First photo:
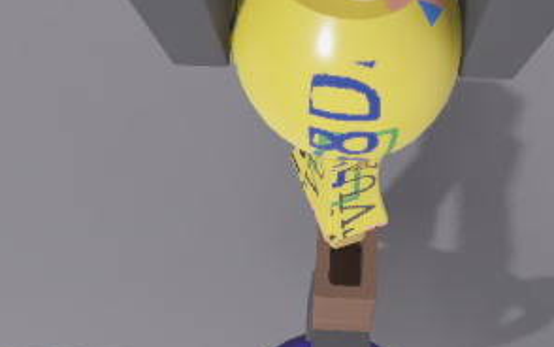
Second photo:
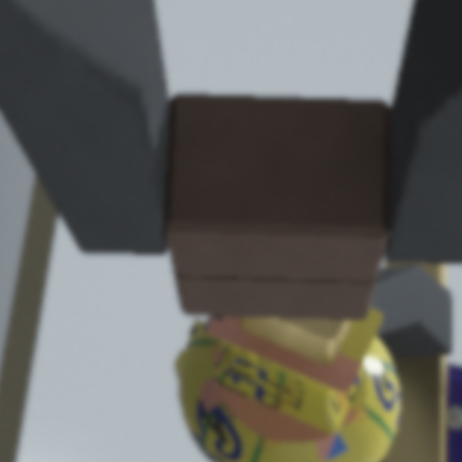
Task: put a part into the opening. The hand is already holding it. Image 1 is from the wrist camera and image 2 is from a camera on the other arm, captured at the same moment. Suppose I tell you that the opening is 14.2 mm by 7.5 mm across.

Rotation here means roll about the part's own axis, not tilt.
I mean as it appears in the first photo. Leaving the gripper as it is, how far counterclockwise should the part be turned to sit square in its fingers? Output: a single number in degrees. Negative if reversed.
-23
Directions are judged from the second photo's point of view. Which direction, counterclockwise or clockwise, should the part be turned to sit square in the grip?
Counterclockwise
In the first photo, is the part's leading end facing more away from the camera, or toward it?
Away
